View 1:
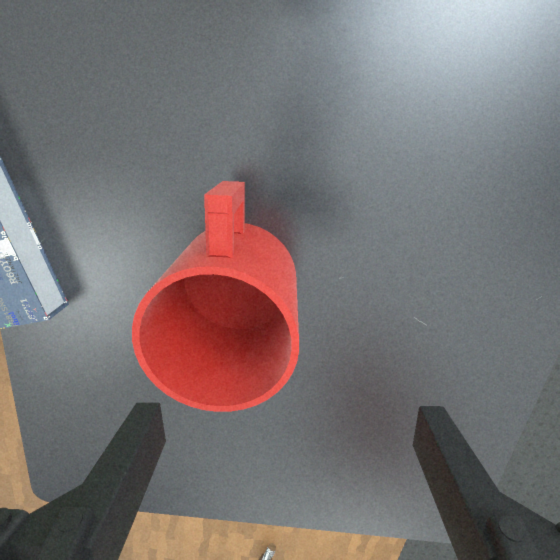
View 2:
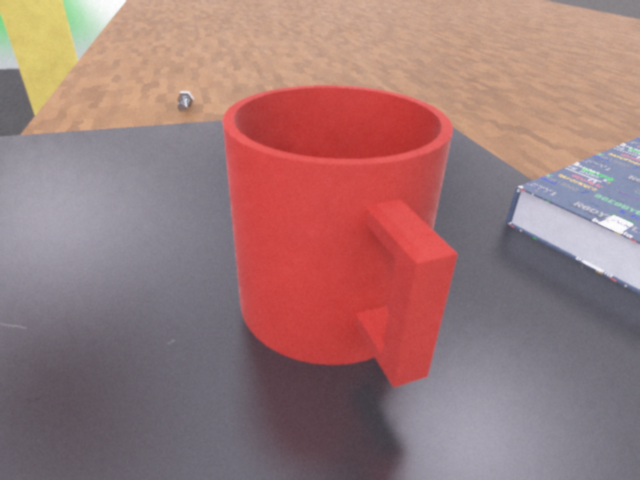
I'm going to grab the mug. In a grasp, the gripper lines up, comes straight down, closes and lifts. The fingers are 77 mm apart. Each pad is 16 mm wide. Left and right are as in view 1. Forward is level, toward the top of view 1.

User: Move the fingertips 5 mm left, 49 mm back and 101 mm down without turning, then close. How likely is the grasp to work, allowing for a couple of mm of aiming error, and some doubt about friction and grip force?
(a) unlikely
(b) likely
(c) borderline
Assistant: a

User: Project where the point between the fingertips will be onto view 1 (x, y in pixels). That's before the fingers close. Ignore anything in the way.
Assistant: (279, 365)

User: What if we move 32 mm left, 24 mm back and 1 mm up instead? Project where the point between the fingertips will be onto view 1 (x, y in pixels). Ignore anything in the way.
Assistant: (189, 482)

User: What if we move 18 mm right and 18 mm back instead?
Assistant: (344, 468)

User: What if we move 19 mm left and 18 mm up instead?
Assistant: (215, 472)

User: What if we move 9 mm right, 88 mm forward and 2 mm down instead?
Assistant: (333, 109)

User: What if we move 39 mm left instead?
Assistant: (162, 422)

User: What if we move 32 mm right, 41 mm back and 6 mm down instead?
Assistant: (377, 503)
